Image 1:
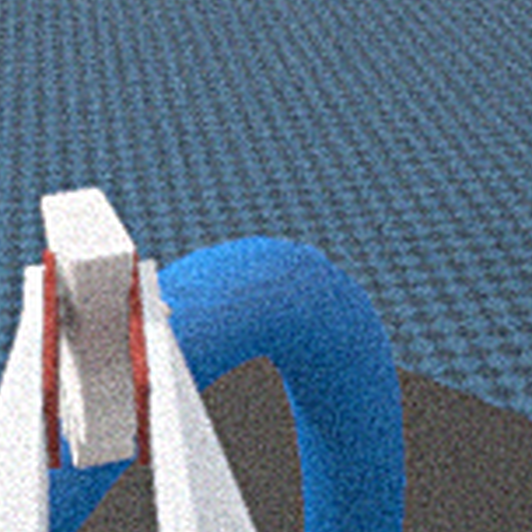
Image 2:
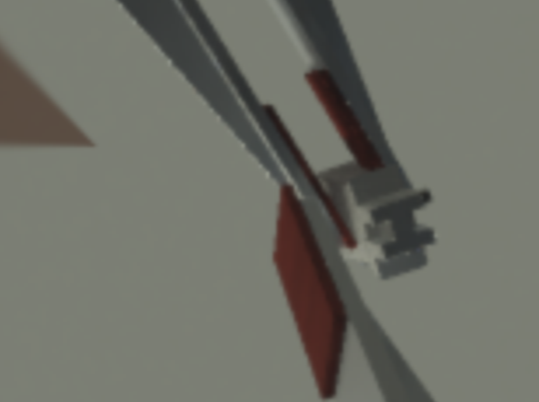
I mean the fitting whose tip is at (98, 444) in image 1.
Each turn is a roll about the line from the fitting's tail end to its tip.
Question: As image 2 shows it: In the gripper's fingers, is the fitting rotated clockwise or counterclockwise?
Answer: Clockwise
